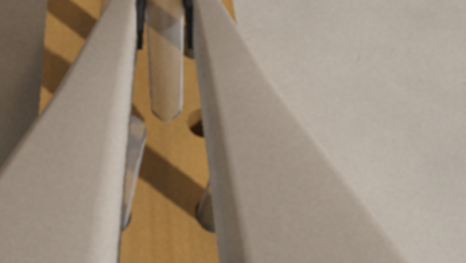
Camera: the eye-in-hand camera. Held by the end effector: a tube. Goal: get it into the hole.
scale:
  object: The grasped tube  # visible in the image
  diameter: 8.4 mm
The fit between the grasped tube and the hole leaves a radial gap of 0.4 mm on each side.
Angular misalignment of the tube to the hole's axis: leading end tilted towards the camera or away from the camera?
Away
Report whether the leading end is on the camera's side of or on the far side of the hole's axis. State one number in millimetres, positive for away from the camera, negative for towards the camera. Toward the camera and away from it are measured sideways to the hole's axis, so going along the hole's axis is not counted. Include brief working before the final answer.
Leading end at [166, 119], hole at [202, 122]
Gap along the axis ≈ 8.5 mm
Pushed straight in, it lands at [162, 135]
Its miss has a component of 25.2 px towards the camera
Scale that way ≈ 3.18 px/mm
Offset = 25.2 / 3.18 = 7.9 mm
Answer: -7.9
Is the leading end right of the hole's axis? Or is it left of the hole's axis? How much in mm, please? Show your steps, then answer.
Leading end at [166, 119], hole at [202, 122]
Gap along the axis ≈ 8.5 mm
Pushed straight in, it lands at [162, 135]
Its miss has a component of 35.3 px left
Scale that way ≈ 3.59 px/mm
Offset = 35.3 / 3.59 = 9.8 mm
Answer: Left, 9.8 mm
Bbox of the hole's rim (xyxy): [186, 107, 218, 137]
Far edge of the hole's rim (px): [206, 108]
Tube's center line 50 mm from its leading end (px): [164, 6]
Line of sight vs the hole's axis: 32°
